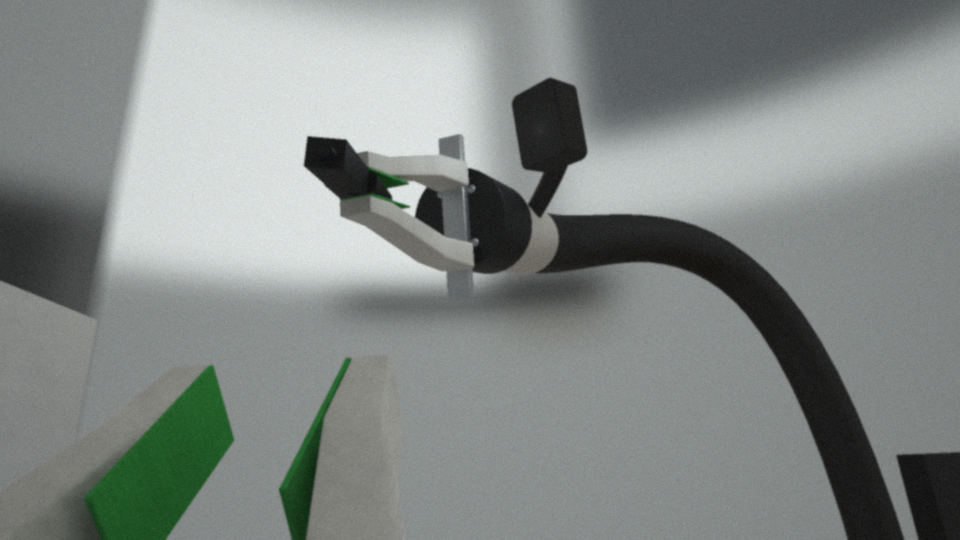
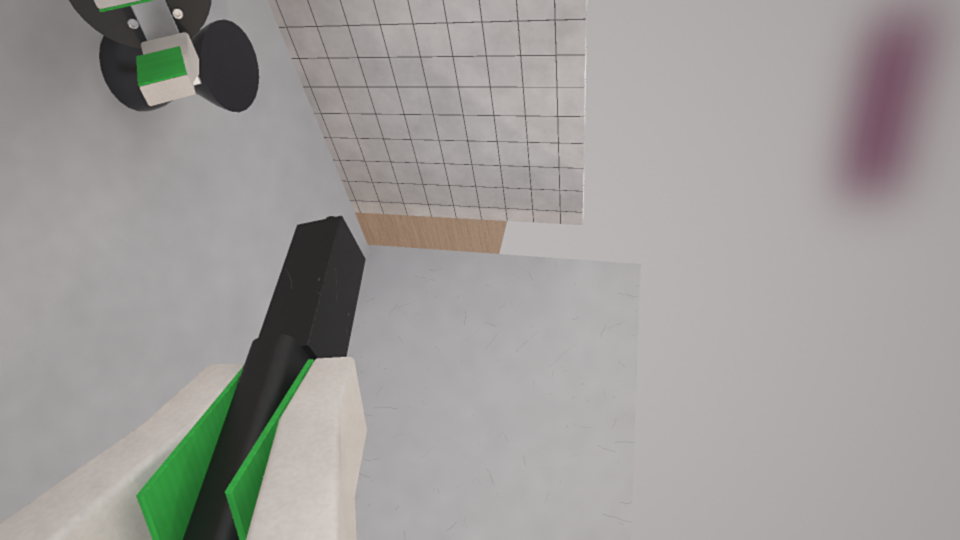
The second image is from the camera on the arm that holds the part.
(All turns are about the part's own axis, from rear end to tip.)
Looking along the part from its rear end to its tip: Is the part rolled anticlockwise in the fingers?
yes

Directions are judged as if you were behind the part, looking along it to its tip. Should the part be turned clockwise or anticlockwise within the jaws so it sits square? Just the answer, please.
clockwise

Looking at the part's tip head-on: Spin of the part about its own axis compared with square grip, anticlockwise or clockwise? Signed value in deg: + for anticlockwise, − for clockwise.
-9

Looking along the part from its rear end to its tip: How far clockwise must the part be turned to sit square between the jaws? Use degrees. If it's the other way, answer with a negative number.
9
